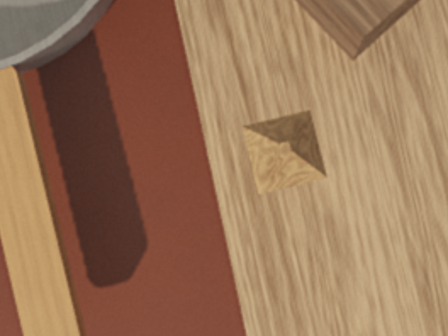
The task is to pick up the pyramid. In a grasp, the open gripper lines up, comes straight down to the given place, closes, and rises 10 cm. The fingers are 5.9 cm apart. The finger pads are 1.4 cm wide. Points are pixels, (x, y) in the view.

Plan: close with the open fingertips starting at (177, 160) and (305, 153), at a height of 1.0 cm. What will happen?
A finger hits the pyramid on the way in.
